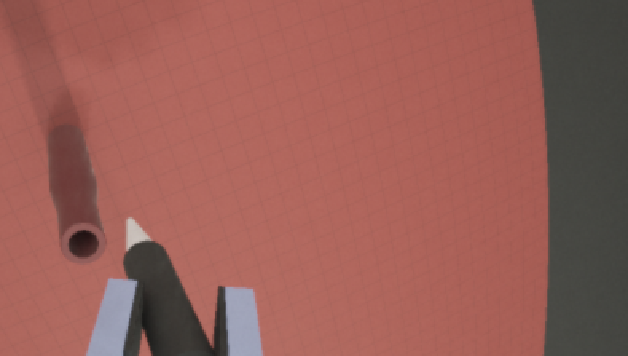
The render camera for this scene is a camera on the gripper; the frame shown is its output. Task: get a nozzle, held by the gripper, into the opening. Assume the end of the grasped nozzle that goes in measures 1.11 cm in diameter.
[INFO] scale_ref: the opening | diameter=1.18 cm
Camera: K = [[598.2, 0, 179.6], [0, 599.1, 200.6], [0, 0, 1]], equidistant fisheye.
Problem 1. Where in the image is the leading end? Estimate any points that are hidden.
(130, 220)

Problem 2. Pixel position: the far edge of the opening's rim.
(87, 257)

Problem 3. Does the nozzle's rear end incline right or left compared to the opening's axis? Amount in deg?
Right, 0.2°

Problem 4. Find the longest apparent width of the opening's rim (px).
31 px

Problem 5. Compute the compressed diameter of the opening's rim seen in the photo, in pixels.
28 px

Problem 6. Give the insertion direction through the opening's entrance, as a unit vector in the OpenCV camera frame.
[-0.22, -0.37, 0.90]

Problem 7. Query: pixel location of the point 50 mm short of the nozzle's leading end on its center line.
(158, 292)

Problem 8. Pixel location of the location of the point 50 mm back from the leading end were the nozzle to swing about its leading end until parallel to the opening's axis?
(157, 292)

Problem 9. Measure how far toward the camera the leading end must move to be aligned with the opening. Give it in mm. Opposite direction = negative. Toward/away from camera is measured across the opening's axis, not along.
-12

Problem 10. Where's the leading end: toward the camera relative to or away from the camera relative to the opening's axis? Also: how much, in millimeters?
Toward, 12 mm

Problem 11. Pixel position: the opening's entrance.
(83, 244)

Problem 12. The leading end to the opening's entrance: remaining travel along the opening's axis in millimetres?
16 mm

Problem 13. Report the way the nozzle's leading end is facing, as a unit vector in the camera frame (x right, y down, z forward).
[-0.23, -0.37, 0.90]

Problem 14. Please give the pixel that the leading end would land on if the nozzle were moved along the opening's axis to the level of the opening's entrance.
(123, 203)

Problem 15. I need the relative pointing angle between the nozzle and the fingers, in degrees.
15.4°
